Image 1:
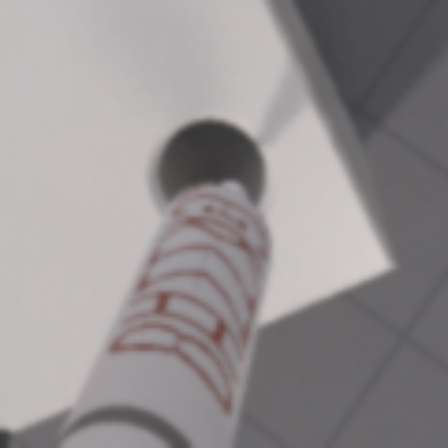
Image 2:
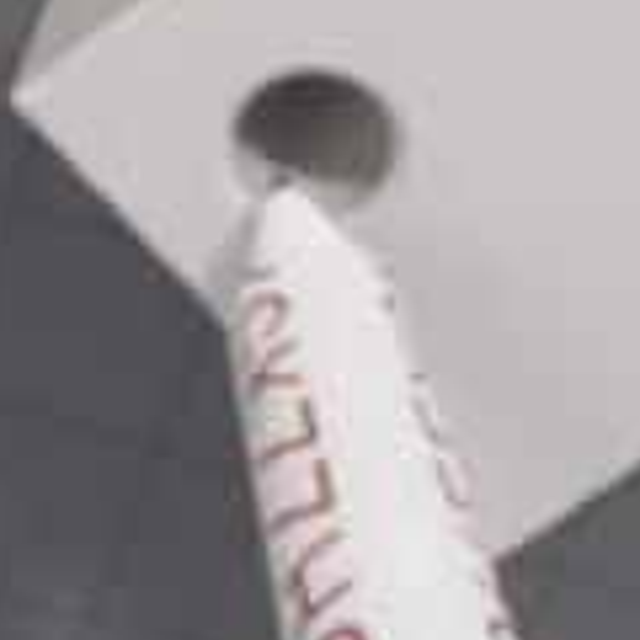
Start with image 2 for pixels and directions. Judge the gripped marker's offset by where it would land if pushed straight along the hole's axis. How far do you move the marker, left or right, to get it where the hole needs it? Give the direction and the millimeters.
3.8 mm right
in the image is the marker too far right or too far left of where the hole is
too far left
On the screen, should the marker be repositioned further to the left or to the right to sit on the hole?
It should be repositioned further to the right.
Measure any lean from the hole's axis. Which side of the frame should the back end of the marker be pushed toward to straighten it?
Left
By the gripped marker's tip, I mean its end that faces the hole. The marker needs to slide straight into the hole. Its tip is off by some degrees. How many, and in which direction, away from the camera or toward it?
4 degrees, toward the camera.
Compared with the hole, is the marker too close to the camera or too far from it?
Too far
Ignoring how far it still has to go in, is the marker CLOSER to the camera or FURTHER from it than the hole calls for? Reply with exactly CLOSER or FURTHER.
FURTHER
